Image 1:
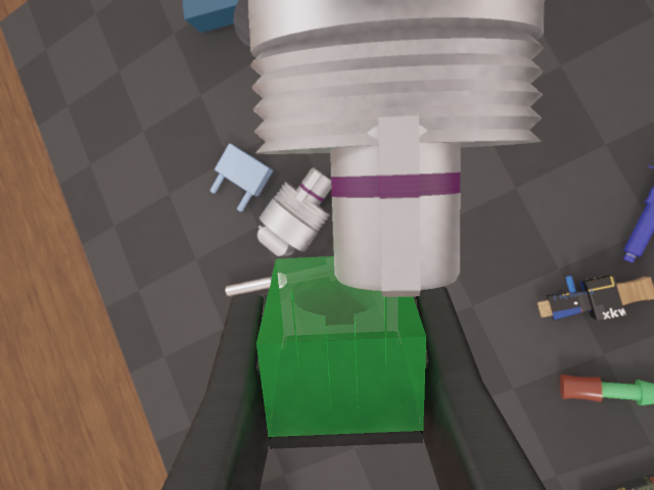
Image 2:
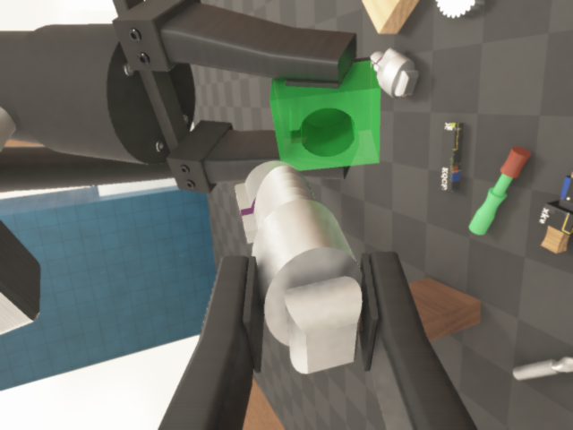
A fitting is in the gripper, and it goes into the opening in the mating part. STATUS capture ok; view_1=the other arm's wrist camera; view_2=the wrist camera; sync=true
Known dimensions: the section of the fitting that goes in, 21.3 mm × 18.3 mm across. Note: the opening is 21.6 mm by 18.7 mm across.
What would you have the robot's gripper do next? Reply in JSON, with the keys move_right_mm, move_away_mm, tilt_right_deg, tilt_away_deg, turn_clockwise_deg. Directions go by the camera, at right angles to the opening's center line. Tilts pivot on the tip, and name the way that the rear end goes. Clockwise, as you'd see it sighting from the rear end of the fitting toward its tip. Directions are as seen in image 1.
{"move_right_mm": -9.8, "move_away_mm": 18.8, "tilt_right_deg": 0, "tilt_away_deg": -15, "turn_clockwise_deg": -4}
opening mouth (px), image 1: (338, 291)
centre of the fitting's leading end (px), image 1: (396, 277)
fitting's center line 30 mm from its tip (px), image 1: (392, 67)
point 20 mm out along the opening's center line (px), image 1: (333, 193)
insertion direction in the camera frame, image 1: [0.05, 0.92, 0.39]
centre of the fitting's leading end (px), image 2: (271, 183)
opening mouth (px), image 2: (327, 133)
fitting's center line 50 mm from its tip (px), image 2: (316, 307)
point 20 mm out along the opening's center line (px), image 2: (331, 170)
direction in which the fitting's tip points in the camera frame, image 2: [-0.24, -0.65, 0.72]
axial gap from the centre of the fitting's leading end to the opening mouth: 12.3 mm
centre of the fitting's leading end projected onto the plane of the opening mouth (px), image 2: (273, 161)
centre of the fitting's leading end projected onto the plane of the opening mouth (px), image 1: (395, 346)
